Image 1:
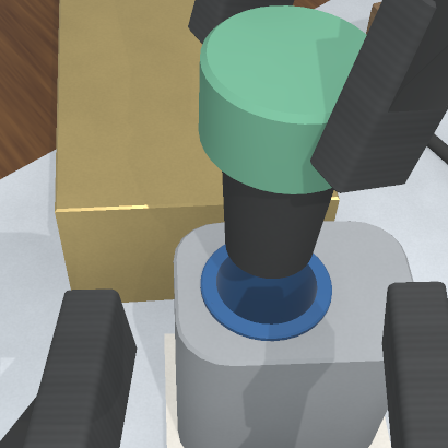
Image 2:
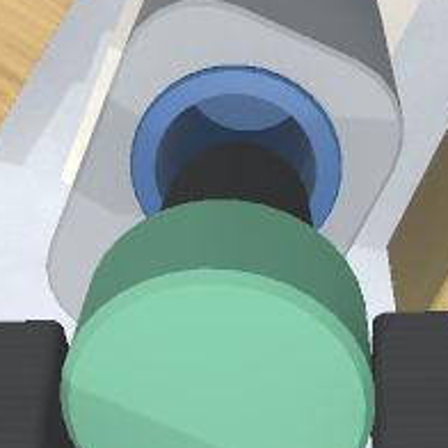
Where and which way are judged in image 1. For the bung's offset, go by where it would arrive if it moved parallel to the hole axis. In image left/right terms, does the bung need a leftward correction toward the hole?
No
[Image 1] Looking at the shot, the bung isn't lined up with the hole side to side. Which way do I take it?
Right
